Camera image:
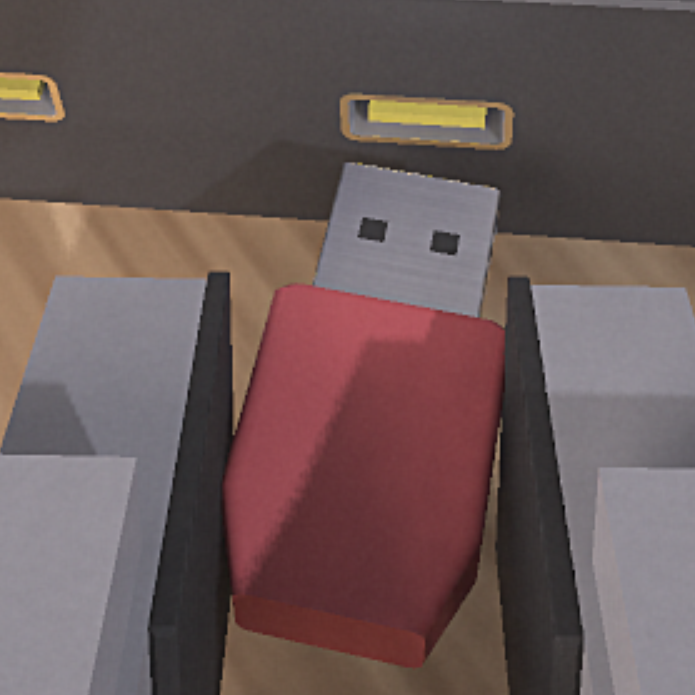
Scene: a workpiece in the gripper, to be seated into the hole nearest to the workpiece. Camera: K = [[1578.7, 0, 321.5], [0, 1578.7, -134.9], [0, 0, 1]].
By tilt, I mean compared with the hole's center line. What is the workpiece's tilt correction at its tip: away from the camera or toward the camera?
The tip needs 3° toward the camera.
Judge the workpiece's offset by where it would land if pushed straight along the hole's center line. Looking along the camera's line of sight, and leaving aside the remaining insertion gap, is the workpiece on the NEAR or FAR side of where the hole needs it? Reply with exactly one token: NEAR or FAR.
NEAR
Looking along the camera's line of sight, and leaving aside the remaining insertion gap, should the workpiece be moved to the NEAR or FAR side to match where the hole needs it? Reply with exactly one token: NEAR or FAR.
FAR
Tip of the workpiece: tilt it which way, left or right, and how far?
6° to the left
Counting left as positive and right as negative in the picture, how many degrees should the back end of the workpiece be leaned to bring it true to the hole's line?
-6°
